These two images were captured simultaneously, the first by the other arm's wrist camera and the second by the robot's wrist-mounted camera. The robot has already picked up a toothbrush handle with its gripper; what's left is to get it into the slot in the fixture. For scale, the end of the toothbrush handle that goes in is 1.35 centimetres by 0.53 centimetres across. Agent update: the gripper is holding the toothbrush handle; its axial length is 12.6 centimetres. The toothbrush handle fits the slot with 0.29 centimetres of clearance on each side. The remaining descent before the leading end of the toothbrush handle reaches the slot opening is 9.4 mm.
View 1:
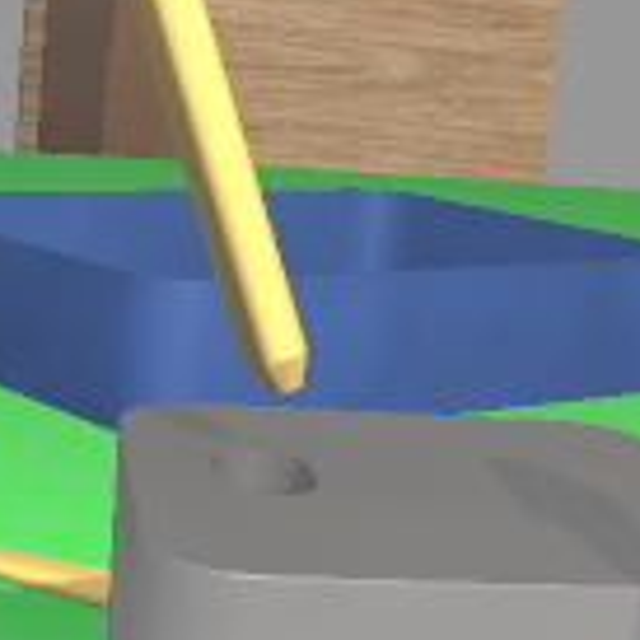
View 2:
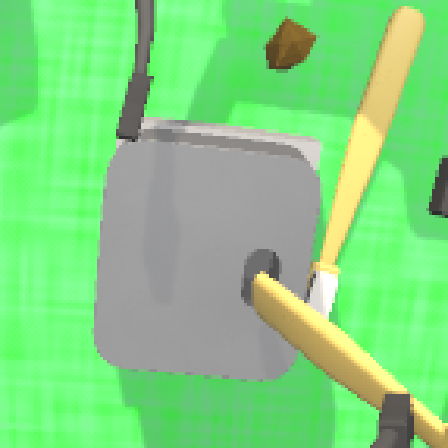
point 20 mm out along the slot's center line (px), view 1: (276, 290)
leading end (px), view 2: (257, 290)
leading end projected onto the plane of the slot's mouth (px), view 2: (255, 282)
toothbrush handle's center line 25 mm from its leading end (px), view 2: (292, 319)
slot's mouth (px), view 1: (263, 471)
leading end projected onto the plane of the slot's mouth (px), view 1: (275, 469)
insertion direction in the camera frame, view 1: [-0.08, 0.98, 0.16]
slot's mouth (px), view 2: (261, 279)
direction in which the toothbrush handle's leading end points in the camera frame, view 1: [0.28, 0.94, 0.18]
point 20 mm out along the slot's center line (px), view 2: (264, 297)
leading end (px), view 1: (282, 385)
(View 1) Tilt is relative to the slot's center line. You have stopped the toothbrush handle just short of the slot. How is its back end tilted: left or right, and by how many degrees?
Left, 20.6°
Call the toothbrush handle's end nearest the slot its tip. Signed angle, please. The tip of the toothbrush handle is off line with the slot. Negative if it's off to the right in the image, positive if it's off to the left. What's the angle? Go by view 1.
-20.6°
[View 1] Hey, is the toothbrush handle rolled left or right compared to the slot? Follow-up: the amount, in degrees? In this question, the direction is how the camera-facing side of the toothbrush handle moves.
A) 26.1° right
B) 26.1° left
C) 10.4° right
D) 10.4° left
C
